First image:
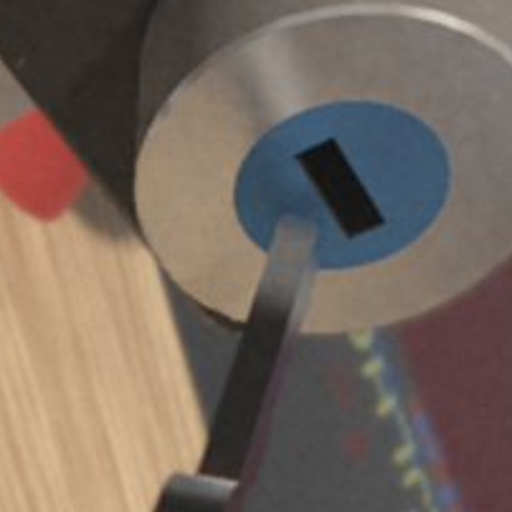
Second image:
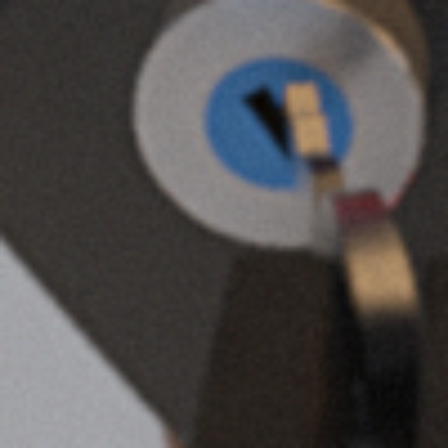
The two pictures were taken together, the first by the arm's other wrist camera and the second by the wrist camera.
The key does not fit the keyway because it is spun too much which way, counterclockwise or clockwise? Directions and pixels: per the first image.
clockwise
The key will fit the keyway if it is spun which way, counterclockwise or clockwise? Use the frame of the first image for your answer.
counterclockwise
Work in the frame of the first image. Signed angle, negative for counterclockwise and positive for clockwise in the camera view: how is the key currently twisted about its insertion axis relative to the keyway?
31°
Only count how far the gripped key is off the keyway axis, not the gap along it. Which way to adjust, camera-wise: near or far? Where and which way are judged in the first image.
Near.
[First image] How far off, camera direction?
2 mm too far from the camera.
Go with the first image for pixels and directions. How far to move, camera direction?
2 mm toward the camera.
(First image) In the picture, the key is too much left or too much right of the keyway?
Too much left
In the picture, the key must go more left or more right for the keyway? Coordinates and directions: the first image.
More right
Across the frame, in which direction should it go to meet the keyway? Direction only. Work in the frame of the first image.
right
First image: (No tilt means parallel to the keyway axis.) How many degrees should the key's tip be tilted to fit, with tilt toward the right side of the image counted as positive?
-13°
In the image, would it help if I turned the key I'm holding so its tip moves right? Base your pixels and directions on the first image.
No
